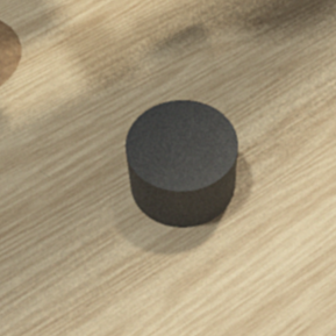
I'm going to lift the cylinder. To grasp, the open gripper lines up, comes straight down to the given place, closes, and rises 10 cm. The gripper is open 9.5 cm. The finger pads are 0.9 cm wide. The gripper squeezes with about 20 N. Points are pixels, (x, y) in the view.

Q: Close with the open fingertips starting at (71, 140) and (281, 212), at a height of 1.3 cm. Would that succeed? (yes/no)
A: yes
